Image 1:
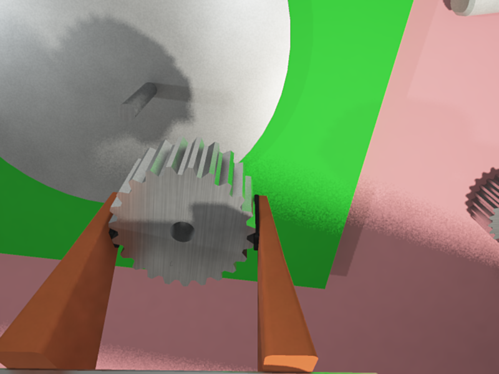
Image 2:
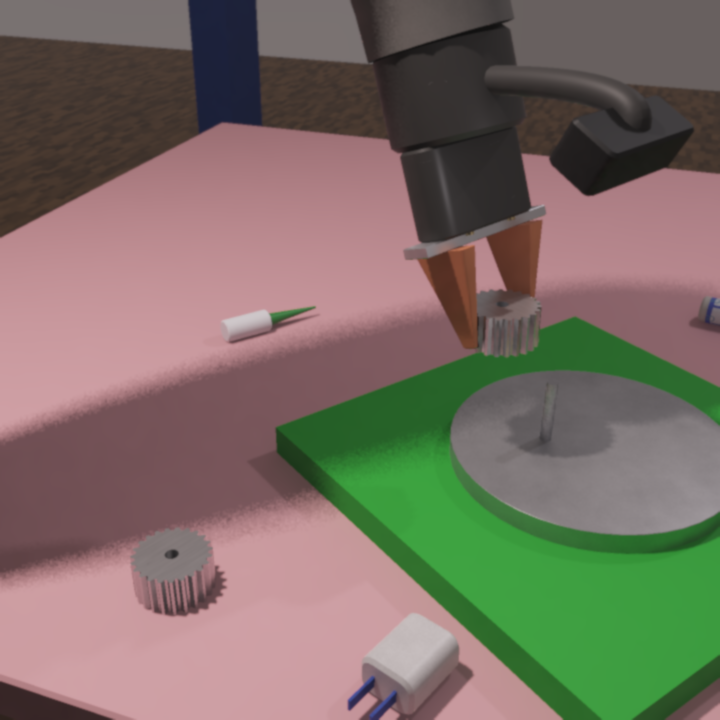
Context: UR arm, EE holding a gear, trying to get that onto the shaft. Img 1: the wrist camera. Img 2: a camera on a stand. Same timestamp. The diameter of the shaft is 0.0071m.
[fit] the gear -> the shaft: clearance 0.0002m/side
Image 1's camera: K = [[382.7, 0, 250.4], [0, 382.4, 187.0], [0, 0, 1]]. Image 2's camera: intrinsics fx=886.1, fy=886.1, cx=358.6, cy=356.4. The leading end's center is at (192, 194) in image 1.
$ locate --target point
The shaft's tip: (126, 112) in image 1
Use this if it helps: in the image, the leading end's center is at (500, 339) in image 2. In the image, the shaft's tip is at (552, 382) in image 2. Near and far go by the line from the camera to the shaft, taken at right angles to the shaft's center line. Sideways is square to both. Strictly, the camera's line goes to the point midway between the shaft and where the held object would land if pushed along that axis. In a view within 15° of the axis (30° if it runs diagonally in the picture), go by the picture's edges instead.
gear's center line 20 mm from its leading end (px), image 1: (183, 228)
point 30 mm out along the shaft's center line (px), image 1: (100, 138)
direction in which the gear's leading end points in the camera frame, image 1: [-0.01, -0.49, 0.87]
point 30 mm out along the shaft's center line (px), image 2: (558, 336)
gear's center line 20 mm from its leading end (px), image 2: (501, 307)
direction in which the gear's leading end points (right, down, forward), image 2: [0.02, 0.89, 0.46]
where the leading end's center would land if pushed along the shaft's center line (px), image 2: (495, 386)
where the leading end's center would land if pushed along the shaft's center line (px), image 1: (201, 160)

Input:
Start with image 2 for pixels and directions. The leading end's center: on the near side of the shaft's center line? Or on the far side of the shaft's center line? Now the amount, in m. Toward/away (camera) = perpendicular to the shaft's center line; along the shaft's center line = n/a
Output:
near side, 0.0121 m

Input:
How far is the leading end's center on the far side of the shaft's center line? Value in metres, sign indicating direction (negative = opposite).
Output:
-0.0121

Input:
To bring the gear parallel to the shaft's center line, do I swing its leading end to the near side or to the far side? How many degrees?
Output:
far side, 1.4 deg

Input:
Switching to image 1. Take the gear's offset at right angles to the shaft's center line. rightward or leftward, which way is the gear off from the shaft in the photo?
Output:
rightward

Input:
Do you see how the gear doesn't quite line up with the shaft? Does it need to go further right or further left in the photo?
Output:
It needs to go further left.

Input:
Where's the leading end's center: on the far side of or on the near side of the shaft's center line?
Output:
far side

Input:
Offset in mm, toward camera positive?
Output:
-1.9 mm
